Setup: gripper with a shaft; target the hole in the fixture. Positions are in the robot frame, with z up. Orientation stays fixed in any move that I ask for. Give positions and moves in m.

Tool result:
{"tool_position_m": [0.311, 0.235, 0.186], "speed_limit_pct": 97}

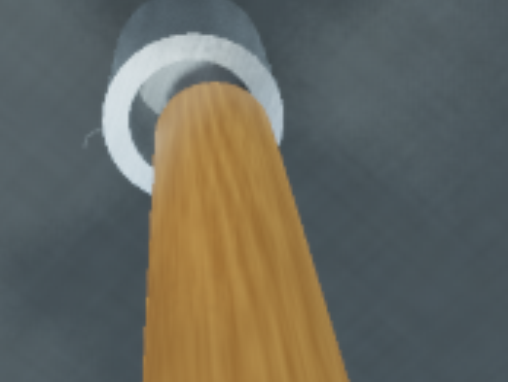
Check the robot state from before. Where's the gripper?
[0.311, 0.235, 0.186]
